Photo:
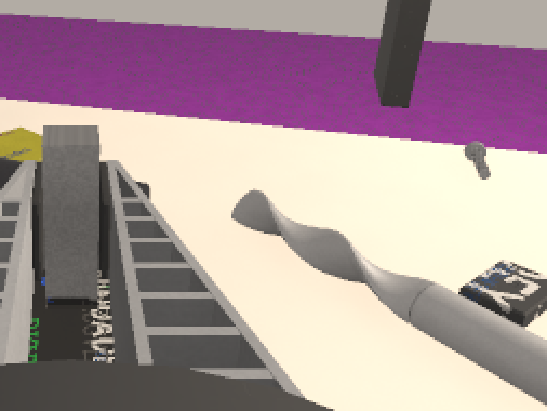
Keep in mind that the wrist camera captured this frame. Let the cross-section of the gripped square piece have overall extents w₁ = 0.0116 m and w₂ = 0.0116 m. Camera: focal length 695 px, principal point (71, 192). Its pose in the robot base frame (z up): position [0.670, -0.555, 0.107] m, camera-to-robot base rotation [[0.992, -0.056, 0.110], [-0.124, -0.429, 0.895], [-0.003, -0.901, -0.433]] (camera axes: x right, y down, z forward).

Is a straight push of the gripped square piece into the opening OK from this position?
Yes. It's lined up and straight, so guide it straight in.
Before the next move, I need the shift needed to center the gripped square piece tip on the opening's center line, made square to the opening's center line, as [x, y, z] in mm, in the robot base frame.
[0.0, 0.0, 0.0]
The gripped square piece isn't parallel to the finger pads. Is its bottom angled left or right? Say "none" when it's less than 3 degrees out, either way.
none
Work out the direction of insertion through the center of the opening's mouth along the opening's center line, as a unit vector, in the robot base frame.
[0.00, 0.00, -1.00]
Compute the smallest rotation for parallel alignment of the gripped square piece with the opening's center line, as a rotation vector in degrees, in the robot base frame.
[0, 0, 0]
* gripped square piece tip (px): (71, 282)
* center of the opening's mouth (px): (72, 293)
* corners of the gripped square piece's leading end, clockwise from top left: (47, 269), (96, 269), (98, 296), (45, 297)
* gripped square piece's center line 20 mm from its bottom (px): (71, 203)
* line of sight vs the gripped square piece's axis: 57.1 degrees
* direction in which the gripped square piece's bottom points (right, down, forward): [0.01, 0.90, 0.43]
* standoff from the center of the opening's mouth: 3 mm
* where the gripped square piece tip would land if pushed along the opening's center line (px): (71, 293)
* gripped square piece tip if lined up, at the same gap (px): (72, 282)
